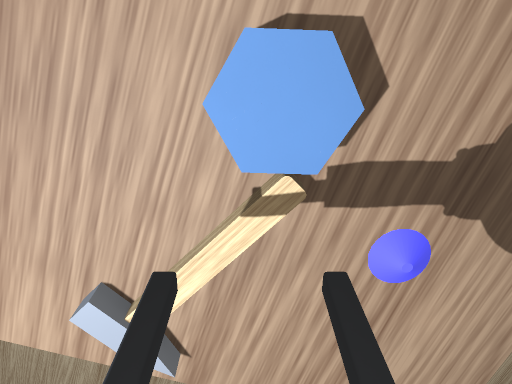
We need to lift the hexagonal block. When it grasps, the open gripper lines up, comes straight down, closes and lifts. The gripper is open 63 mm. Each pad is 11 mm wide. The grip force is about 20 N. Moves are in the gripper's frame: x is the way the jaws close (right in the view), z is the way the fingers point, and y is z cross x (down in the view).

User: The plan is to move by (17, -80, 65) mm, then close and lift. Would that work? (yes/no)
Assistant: no

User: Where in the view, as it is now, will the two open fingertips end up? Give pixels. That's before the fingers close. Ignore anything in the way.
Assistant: (222, 78) and (342, 79)

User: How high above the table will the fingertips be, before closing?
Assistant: 22 mm
